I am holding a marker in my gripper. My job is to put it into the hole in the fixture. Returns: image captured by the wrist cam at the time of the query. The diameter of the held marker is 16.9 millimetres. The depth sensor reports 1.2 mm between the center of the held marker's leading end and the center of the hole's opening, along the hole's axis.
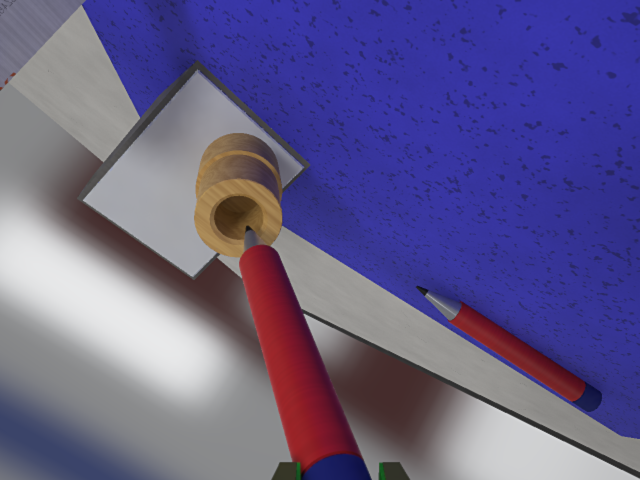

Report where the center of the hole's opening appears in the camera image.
(238,220)
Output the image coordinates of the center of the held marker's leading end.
(247,227)
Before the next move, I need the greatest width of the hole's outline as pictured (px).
50
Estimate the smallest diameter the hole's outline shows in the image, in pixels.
44
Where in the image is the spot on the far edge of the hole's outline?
(239,241)
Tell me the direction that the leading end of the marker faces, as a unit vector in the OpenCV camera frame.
[-0.27, -0.48, 0.83]
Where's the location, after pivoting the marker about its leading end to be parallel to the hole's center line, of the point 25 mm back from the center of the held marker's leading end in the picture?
(248,254)
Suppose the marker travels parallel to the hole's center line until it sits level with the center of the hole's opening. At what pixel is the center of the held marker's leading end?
(247,225)
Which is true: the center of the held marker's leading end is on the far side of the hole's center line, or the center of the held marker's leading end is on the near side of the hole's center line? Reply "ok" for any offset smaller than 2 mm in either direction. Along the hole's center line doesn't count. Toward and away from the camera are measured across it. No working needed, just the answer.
far side
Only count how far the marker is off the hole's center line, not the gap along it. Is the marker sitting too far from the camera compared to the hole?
Yes
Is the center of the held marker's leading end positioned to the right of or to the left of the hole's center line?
right
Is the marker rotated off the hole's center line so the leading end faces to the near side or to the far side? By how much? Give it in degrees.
1° to the near side
